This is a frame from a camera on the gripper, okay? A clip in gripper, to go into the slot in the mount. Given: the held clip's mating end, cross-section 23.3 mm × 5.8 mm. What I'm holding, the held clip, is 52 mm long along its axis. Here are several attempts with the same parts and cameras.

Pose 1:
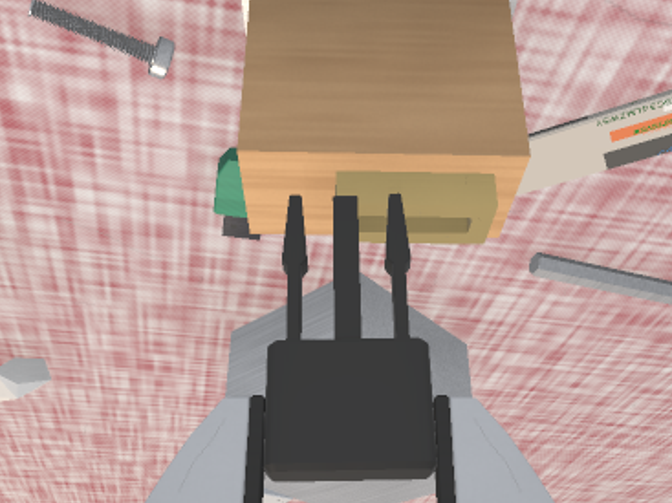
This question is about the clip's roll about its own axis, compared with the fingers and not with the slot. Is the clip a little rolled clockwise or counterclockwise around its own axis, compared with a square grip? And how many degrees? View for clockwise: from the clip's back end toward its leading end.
0.0°
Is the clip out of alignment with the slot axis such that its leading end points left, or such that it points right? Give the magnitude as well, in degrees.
1.0° left

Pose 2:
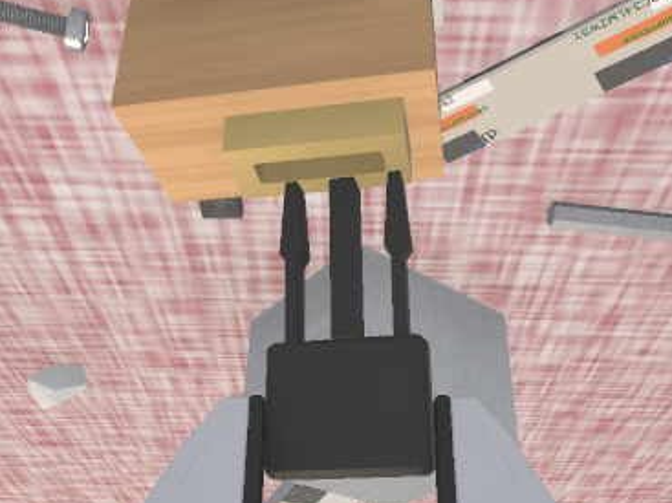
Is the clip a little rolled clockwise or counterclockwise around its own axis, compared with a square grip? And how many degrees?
11.6° counterclockwise
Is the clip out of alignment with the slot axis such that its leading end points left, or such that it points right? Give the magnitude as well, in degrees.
1.4° left

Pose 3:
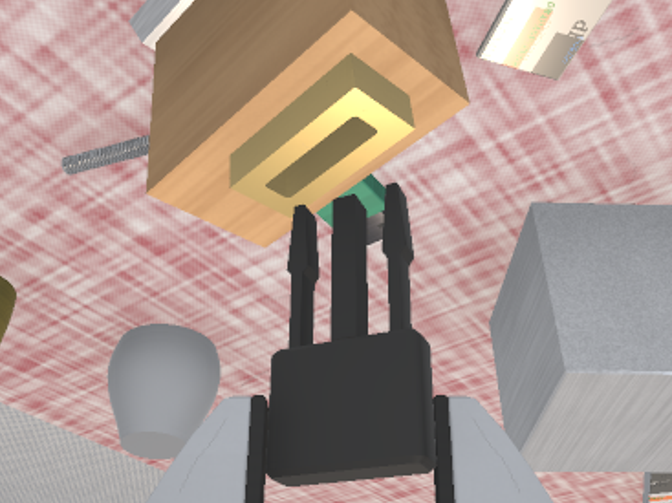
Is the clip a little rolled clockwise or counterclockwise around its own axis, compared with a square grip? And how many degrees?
22.5° counterclockwise
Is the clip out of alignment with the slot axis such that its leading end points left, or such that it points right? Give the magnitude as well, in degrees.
5.2° right

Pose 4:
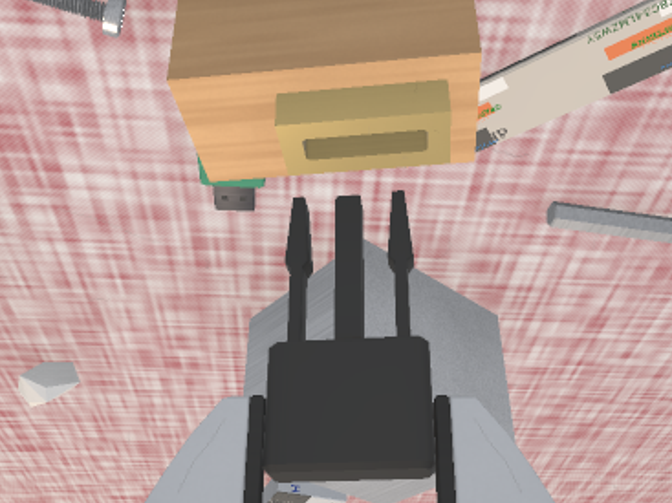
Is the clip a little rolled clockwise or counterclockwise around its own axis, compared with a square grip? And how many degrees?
6.5° counterclockwise
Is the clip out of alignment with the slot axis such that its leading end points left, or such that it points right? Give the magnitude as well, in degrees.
1.0° right

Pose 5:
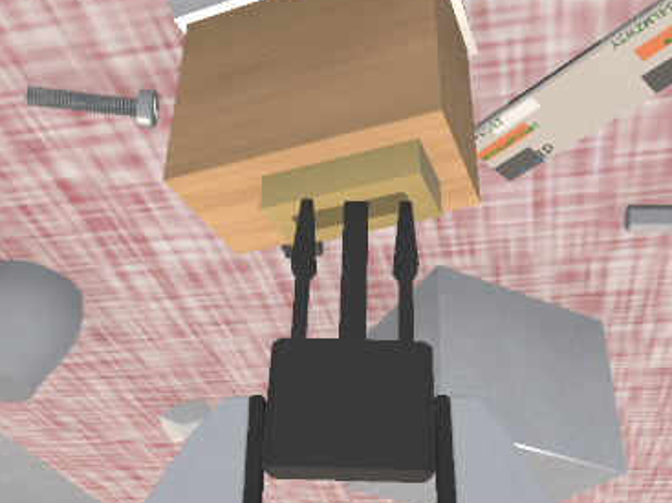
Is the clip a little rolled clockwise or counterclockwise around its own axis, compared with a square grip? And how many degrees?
0.0°
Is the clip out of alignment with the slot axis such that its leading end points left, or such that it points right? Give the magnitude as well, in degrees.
1.1° right

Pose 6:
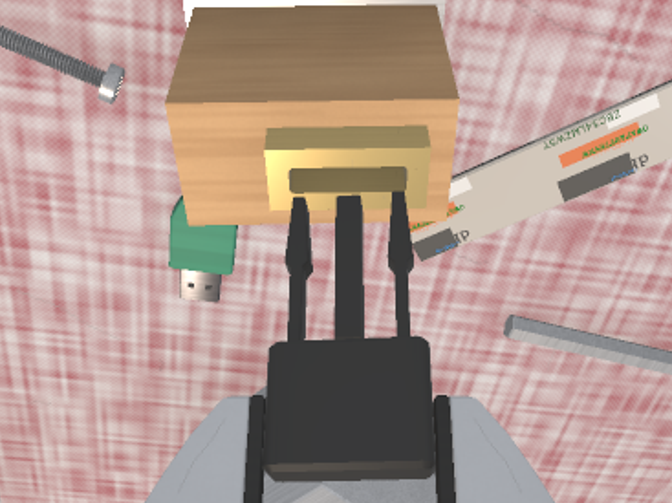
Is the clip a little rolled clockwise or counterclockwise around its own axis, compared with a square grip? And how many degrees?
5.7° counterclockwise
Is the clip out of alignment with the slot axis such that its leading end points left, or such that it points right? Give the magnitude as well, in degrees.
1.7° right

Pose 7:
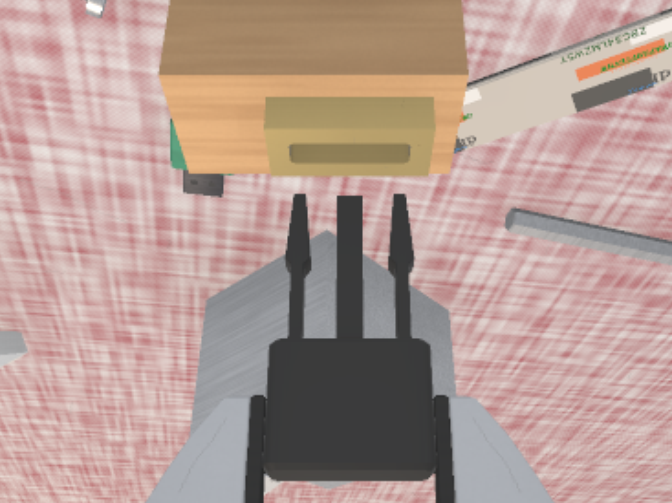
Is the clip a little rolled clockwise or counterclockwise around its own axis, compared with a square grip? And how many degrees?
0.0°
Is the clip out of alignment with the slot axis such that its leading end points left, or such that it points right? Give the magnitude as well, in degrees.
0.0°

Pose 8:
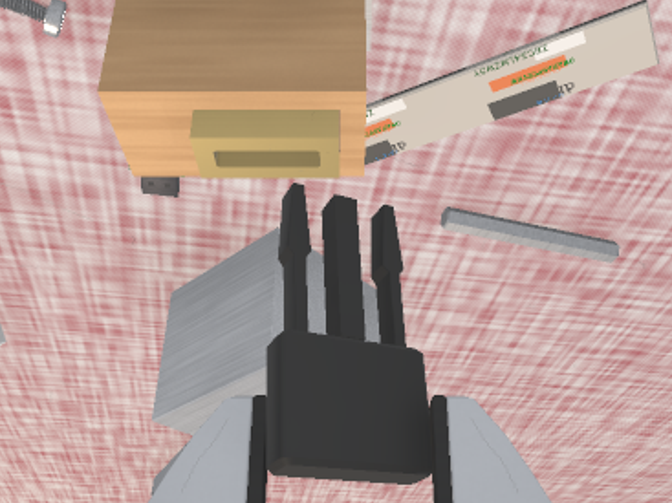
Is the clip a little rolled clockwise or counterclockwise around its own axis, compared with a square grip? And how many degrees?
26.0° clockwise
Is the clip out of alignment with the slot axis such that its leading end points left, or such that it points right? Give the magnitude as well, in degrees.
2.8° left
